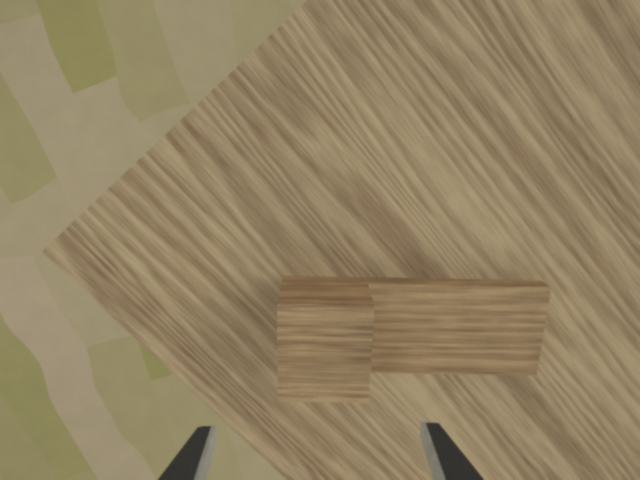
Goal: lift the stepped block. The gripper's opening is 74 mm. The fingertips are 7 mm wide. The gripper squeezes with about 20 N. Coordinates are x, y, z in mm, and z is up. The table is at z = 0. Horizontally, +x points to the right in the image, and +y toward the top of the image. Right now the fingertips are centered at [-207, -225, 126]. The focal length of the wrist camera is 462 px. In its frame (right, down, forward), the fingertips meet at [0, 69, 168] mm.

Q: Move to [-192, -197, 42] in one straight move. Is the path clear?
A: Yes

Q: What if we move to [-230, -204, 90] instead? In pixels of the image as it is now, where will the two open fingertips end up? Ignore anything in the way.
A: [177, 335] and [351, 333]

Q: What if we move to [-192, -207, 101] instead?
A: [264, 354] and [447, 351]

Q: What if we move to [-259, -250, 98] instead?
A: [113, 440] and [284, 437]

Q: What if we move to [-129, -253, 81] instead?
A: [404, 417] and [559, 415]

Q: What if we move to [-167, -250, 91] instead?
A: [324, 428] and [487, 425]
